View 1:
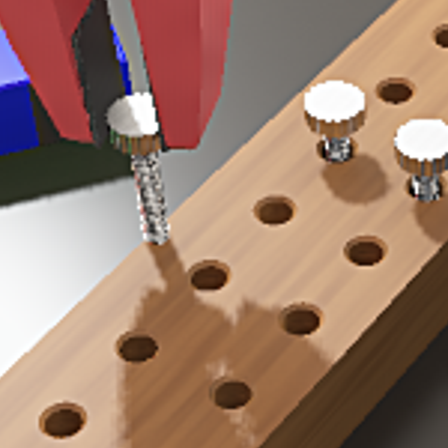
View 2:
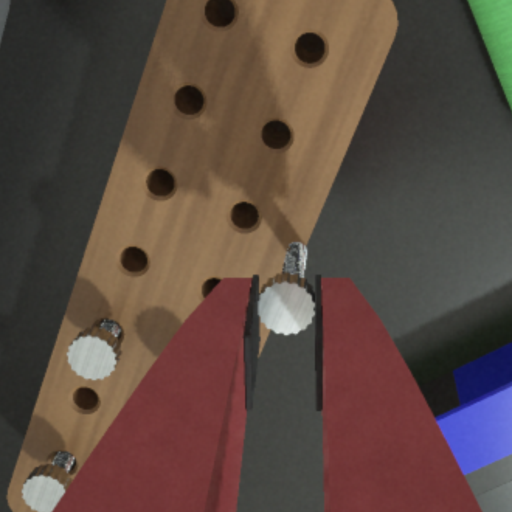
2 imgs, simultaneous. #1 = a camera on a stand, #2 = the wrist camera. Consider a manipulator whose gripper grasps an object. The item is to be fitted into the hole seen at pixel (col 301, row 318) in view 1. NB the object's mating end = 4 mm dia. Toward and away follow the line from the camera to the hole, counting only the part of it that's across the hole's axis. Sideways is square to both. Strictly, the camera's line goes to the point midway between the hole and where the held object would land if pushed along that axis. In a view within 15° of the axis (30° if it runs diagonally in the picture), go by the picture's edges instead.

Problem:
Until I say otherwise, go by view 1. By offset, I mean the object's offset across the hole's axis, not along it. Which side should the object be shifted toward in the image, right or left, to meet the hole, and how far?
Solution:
Right, 20.2 mm

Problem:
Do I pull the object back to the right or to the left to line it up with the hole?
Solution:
right

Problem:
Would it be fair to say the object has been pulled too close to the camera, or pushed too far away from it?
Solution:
pushed

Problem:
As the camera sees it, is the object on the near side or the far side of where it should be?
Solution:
the far side

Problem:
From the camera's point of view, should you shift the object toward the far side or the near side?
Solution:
The near side
